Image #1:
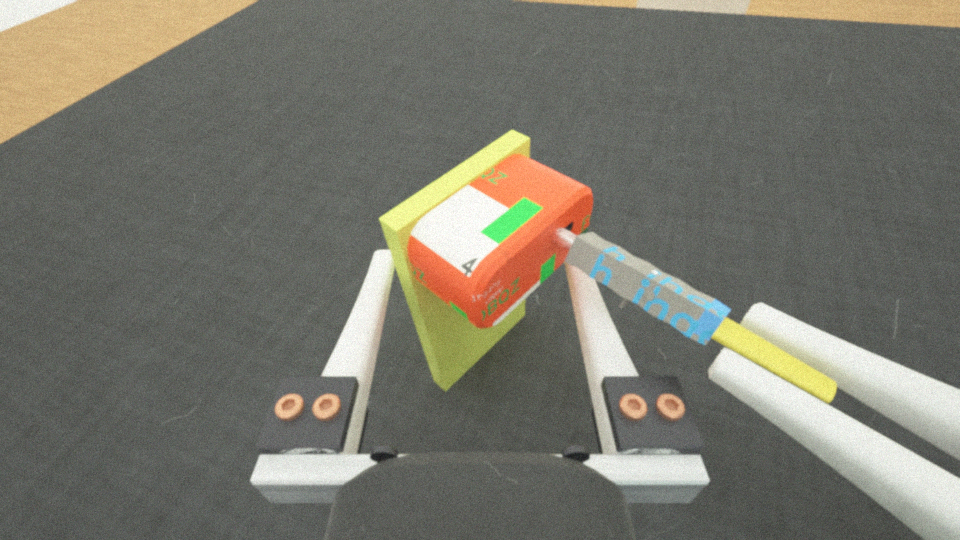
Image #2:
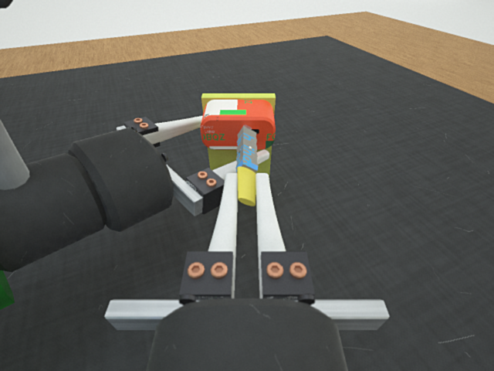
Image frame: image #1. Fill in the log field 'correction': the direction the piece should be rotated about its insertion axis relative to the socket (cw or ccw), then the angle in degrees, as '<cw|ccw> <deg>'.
ccw 31
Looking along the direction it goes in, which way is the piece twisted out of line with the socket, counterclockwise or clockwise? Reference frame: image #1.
It's twisted 31° clockwise out of line.
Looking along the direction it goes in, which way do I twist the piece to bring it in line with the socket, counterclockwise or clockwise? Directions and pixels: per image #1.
Twist it 31° counterclockwise.
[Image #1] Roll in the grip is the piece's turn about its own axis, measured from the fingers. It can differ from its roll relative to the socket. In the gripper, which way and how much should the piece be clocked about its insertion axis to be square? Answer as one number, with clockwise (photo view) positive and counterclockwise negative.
-31°
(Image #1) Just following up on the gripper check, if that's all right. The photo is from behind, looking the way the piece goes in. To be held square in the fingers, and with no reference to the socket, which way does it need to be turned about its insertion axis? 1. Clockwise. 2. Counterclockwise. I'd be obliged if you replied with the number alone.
2
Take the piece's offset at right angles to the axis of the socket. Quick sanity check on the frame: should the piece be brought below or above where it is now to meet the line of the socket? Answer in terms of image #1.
Above
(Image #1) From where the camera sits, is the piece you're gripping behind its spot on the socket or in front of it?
In front
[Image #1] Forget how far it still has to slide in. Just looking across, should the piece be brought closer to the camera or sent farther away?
farther away
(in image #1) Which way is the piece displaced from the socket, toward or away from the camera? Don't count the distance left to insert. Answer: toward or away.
toward
